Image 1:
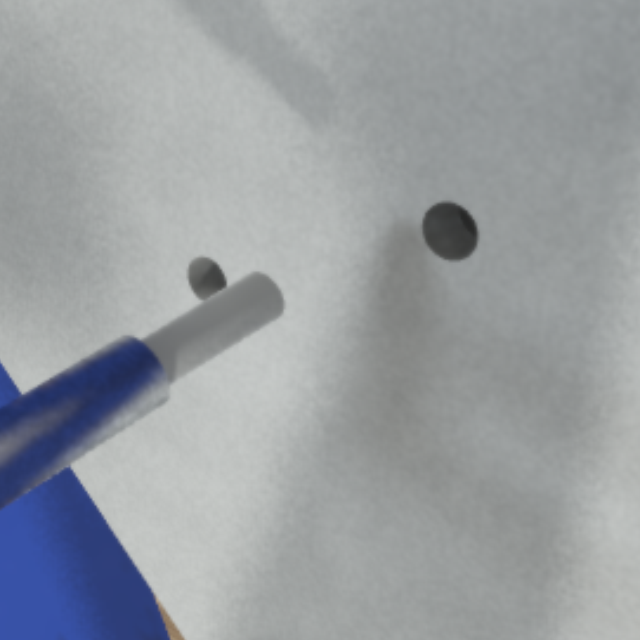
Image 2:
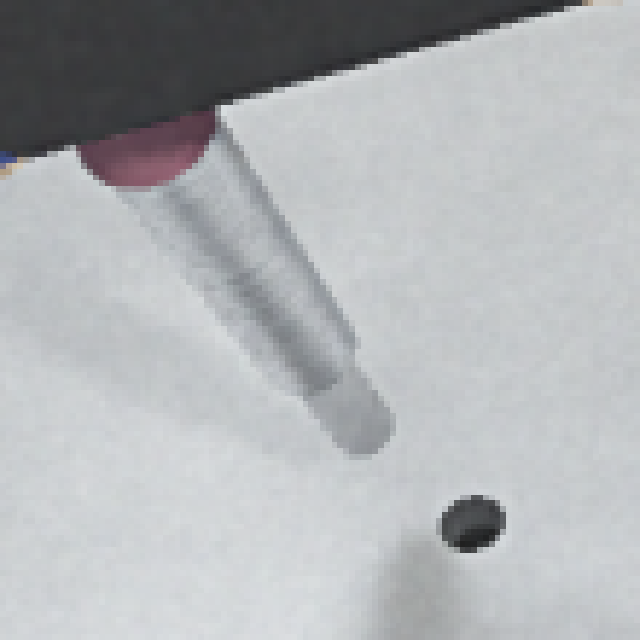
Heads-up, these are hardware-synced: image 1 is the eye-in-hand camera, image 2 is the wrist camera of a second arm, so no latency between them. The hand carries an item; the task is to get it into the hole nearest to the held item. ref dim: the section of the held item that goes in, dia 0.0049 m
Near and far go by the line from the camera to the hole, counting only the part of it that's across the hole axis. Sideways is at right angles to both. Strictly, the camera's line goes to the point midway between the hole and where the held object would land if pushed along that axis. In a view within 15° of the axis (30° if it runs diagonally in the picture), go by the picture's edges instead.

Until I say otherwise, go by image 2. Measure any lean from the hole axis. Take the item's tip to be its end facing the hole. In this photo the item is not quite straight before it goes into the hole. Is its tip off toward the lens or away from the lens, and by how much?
Away from the lens, 8°
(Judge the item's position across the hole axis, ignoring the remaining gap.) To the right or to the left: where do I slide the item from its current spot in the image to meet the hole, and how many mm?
To the right, 6 mm
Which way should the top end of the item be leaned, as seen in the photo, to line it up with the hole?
Right
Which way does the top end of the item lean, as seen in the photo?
Left
